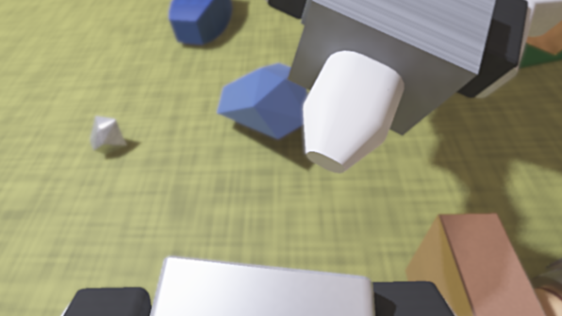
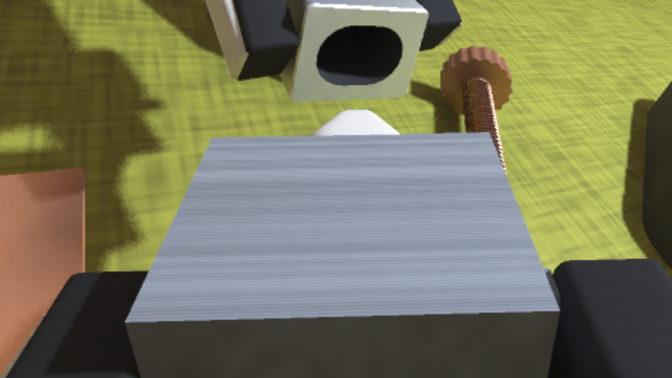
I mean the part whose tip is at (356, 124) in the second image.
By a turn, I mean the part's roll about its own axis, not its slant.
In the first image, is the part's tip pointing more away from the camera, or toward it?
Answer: Toward
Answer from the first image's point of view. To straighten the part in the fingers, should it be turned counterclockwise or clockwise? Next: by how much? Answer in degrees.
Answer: 0.0 degrees
